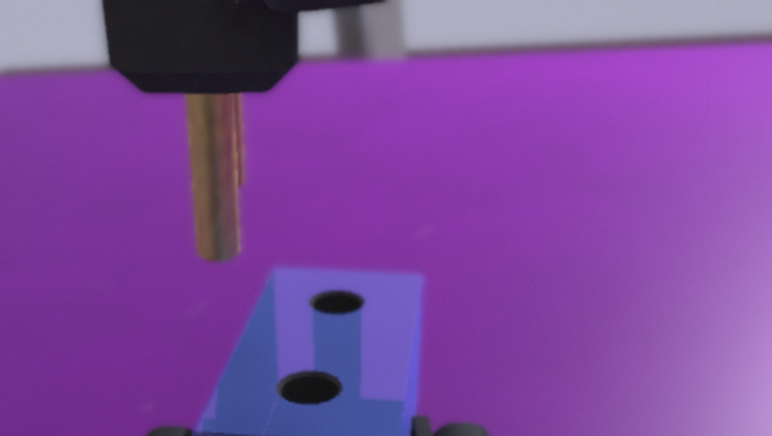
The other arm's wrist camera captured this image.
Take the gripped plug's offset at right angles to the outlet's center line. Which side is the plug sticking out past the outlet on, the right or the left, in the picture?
left
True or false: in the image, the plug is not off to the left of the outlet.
False
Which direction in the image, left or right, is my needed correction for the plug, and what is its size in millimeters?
Right, 10.2 mm
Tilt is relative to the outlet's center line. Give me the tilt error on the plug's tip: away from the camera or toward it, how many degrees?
Away from the camera, 2°
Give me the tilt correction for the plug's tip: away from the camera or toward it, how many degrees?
Toward the camera, 2°
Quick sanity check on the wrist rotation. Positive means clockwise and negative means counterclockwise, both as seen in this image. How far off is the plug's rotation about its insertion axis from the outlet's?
-11°
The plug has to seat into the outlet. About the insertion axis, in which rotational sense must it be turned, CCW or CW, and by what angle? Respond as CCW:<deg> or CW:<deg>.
CW:11
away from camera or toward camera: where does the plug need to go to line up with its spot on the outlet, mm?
toward camera, 10.6 mm
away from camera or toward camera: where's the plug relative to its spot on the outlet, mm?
away from camera, 10.6 mm
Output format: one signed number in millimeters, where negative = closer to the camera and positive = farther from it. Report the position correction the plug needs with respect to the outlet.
-10.6
